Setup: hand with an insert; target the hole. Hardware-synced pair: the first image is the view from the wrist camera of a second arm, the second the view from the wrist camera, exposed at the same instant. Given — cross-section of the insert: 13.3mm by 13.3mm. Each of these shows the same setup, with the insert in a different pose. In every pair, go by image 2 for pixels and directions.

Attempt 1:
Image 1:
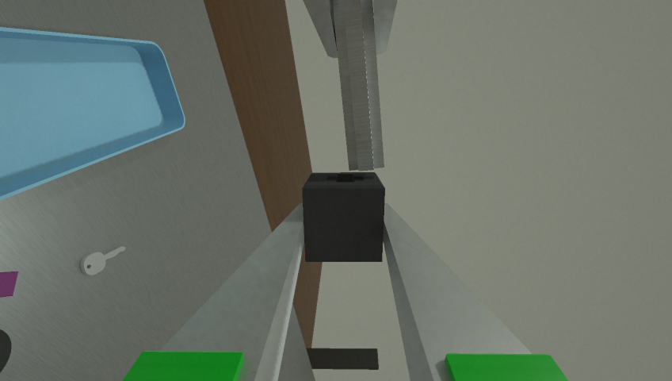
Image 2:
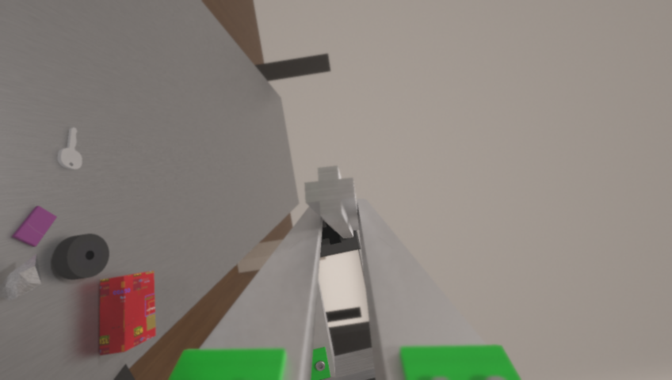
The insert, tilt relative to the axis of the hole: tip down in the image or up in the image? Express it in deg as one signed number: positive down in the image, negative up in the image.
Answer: 2
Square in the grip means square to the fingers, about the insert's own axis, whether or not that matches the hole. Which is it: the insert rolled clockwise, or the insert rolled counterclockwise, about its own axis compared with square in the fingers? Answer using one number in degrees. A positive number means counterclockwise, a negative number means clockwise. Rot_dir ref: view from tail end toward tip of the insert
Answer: 4
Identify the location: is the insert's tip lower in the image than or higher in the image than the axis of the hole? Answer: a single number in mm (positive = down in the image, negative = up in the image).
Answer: -2.7
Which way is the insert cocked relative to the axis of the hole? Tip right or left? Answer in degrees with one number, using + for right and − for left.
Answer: 6
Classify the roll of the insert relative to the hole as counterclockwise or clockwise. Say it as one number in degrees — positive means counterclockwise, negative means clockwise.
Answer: -7
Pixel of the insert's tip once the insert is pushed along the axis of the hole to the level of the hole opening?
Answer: (347, 226)
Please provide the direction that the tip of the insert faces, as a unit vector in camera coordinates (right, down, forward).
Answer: [0.09, 0.25, 0.96]

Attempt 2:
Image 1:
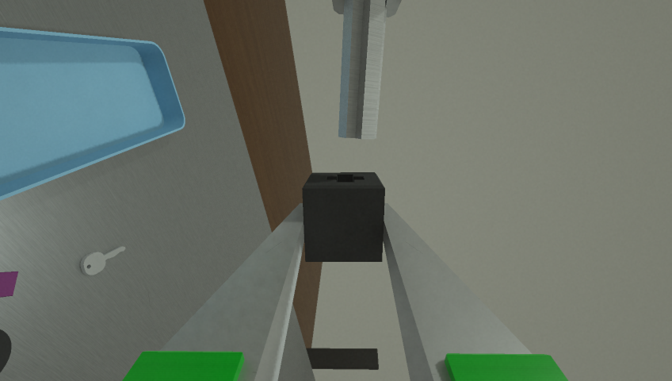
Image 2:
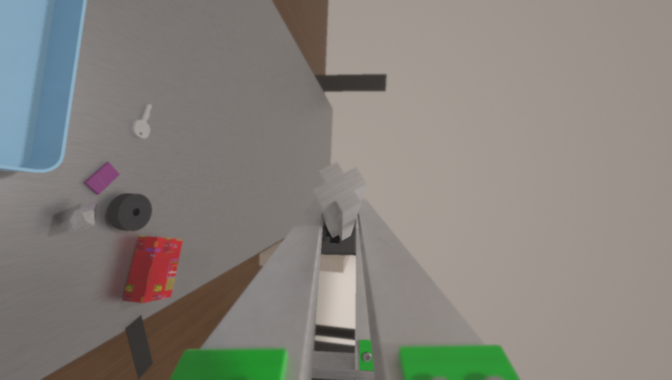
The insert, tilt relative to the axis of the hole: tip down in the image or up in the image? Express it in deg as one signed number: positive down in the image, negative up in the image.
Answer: 0
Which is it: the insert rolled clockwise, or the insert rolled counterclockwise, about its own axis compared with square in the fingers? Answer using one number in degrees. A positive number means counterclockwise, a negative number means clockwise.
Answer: 28
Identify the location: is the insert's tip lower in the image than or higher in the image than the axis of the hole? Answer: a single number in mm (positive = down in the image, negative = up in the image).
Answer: -0.2
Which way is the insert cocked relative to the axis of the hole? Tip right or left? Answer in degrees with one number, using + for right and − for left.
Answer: -3
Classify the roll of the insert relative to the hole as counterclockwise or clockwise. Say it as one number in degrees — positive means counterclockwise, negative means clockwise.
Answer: 31
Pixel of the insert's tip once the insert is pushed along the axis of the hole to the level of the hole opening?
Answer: (341, 231)
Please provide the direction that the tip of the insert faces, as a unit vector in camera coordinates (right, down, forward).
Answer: [0.01, 0.27, 0.96]

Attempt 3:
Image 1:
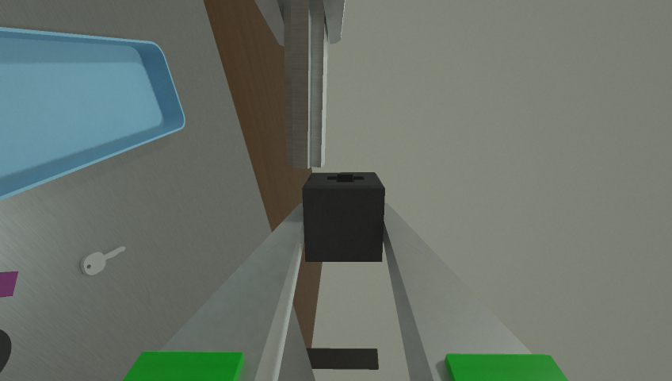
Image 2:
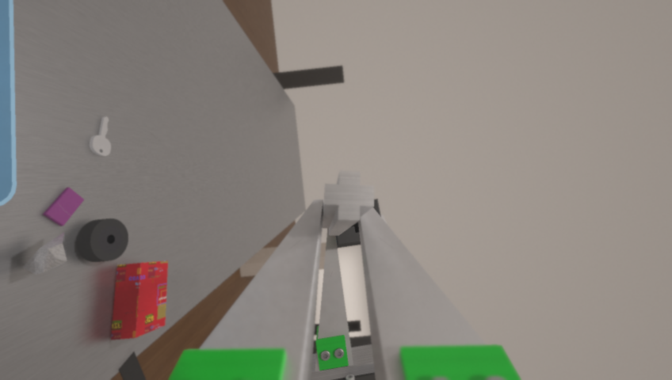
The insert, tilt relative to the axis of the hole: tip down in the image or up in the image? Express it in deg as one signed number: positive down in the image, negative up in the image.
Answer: -2
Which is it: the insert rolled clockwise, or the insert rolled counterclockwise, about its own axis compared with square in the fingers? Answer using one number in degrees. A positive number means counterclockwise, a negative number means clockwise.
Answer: -3
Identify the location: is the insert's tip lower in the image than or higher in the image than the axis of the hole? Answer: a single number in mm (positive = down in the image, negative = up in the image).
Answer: 2.8
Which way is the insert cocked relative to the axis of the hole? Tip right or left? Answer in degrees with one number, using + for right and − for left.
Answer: -3
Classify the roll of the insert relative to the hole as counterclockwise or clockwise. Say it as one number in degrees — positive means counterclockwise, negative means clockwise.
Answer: -10
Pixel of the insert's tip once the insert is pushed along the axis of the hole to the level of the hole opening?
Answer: (334, 224)
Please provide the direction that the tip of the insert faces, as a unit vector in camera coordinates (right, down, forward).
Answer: [-0.07, 0.22, 0.97]

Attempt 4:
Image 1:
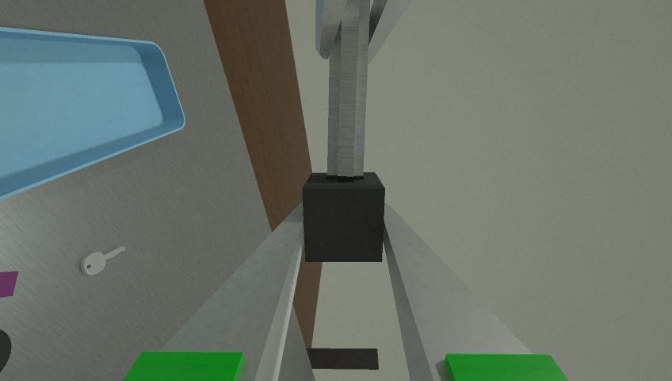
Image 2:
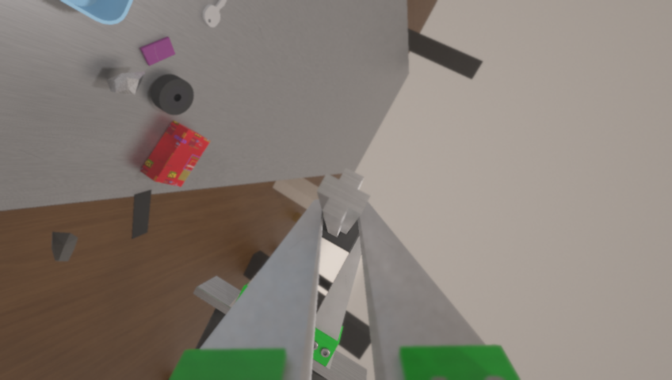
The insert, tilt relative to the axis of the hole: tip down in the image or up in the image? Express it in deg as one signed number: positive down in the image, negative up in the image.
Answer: 5
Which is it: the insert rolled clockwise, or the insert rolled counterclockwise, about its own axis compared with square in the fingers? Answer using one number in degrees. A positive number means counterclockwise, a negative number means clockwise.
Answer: -29
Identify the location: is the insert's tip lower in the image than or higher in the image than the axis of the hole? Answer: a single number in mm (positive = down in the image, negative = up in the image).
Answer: 1.7
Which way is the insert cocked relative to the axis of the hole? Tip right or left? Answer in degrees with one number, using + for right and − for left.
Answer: -5
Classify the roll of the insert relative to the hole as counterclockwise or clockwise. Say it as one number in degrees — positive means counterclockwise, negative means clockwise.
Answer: 1
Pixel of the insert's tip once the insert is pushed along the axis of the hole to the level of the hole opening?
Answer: (338, 224)
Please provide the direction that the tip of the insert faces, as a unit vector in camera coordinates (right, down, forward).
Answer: [-0.02, 0.23, 0.97]

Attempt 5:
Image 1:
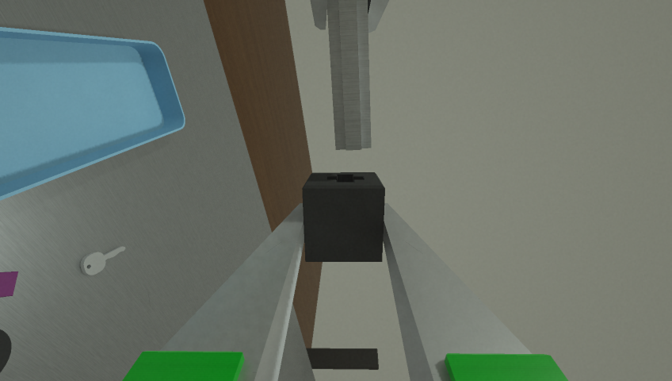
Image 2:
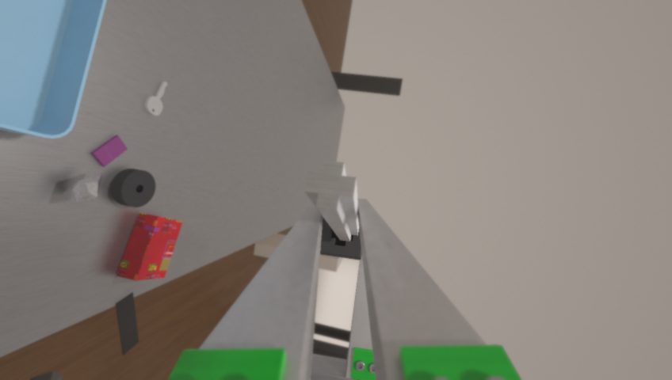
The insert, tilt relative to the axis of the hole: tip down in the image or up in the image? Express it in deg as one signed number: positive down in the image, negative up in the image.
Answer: 1
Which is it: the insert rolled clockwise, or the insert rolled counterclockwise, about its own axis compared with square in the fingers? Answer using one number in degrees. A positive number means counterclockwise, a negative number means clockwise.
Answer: -9
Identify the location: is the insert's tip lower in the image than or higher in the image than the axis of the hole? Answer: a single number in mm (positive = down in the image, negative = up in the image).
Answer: -1.3
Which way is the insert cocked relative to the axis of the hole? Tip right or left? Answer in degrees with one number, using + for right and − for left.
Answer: 3
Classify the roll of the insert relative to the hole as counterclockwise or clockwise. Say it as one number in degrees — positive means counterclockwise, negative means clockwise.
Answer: 0
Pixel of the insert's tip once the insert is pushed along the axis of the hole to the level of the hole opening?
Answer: (346, 231)
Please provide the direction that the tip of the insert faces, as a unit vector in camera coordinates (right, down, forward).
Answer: [0.08, 0.29, 0.95]
